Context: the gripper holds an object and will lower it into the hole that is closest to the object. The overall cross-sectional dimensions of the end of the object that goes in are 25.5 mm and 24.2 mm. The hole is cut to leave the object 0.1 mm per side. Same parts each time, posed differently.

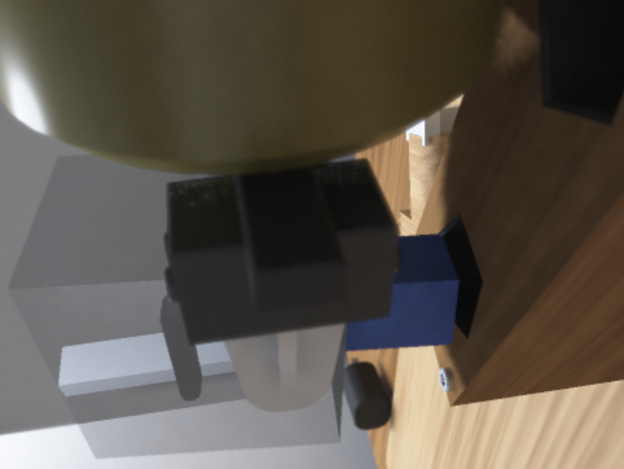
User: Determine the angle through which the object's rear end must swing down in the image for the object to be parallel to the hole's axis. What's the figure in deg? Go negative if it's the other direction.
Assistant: 4
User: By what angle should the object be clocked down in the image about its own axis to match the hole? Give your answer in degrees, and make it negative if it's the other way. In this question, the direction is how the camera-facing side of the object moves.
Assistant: 18
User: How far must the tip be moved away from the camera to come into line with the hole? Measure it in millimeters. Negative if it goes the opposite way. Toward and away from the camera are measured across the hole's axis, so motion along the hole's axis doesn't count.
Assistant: -4.5

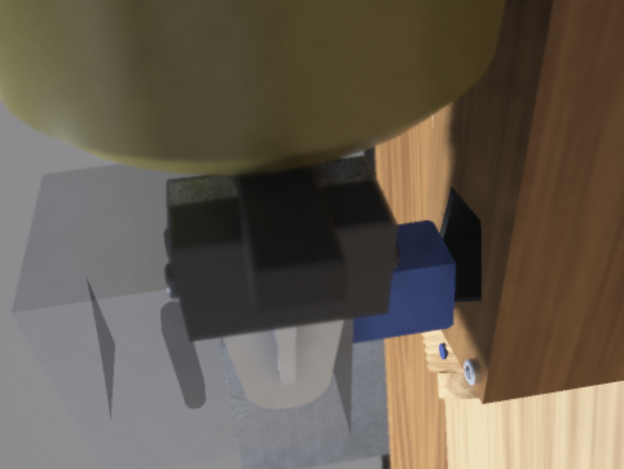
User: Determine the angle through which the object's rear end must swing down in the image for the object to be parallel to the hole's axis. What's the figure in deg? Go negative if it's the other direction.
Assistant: 0
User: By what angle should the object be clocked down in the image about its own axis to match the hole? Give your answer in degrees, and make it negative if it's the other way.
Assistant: -9
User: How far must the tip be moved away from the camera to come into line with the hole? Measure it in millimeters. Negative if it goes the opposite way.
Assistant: -3.2
